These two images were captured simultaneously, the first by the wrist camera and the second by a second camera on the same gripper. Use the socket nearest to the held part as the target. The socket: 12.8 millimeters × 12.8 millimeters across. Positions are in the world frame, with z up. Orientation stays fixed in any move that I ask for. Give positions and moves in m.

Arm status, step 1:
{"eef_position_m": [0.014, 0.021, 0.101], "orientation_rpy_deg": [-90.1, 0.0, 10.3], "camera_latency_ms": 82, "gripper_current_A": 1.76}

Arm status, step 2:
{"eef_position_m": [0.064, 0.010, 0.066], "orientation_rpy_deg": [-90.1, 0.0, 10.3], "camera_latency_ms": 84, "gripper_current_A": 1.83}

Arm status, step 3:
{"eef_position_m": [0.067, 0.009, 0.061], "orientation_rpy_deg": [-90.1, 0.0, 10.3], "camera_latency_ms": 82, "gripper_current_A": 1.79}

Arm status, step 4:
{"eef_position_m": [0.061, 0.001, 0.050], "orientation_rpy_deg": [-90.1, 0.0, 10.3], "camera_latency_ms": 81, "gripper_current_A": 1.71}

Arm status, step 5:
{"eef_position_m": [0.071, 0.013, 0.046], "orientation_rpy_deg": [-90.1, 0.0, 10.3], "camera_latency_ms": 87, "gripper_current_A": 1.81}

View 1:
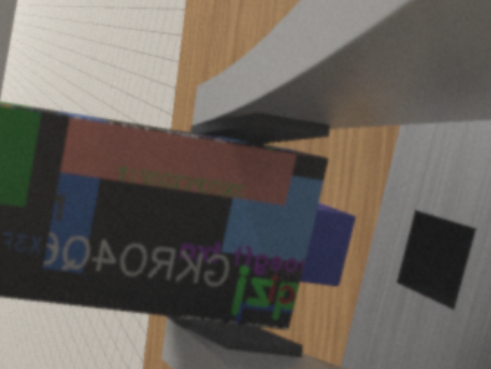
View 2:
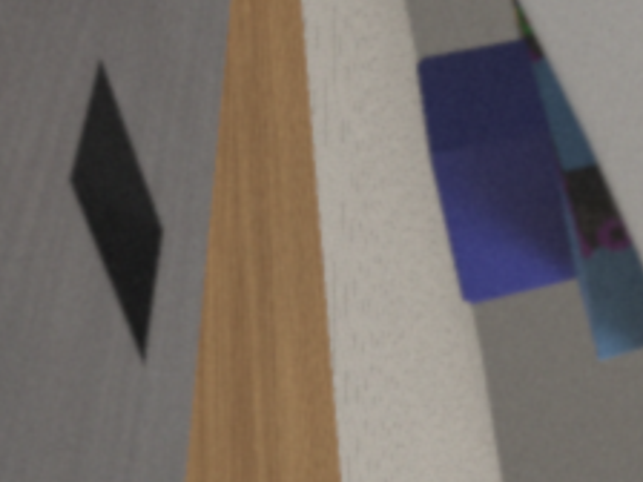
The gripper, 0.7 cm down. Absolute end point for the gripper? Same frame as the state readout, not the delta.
[0.071, 0.013, 0.039]

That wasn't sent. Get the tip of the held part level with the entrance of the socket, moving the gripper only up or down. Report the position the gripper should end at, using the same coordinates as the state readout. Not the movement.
[0.071, 0.013, 0.029]

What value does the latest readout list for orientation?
[-90.1, 0.0, 10.3]

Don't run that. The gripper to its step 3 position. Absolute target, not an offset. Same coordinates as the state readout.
[0.067, 0.009, 0.061]
